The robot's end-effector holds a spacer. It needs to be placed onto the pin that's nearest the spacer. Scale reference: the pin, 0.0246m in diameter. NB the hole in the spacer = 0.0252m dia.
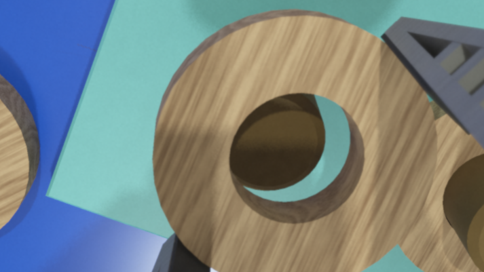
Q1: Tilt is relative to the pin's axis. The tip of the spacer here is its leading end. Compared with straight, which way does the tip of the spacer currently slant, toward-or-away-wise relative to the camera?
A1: Away from the camera

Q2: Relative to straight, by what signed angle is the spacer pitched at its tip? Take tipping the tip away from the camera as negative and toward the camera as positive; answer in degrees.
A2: -4°

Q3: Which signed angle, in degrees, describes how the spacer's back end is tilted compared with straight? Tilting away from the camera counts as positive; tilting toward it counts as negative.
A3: -4°

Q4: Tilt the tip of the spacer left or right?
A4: Right

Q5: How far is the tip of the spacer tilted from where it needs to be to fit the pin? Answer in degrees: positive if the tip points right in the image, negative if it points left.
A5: -6°

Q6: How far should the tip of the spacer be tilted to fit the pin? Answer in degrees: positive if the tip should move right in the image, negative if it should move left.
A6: +6°

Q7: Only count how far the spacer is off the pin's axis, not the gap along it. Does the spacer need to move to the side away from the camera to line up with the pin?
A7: Yes

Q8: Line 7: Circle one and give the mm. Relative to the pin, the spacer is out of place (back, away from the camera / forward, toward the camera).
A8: Forward, toward the camera, 3.0 mm

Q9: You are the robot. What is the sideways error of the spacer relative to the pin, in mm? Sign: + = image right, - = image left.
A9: +3.9 mm

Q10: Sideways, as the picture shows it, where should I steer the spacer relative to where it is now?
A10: Further left
